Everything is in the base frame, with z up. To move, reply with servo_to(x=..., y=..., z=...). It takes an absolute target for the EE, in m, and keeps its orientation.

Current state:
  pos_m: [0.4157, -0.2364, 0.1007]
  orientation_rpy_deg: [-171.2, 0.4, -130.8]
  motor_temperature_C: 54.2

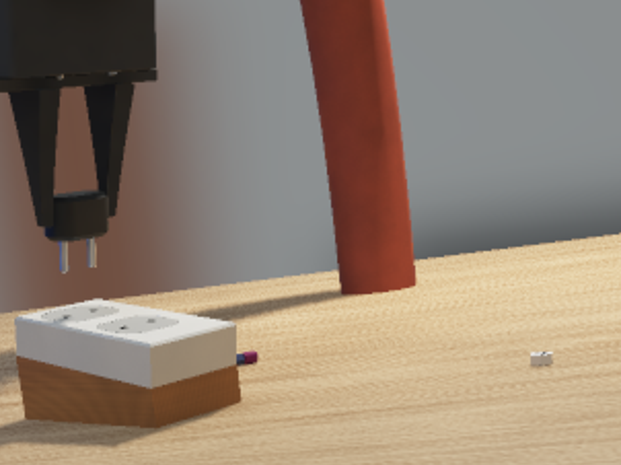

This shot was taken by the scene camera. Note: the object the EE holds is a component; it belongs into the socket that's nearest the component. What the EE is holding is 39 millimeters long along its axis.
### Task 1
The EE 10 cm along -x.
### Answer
servo_to(x=0.3157, y=-0.2364, z=0.1007)
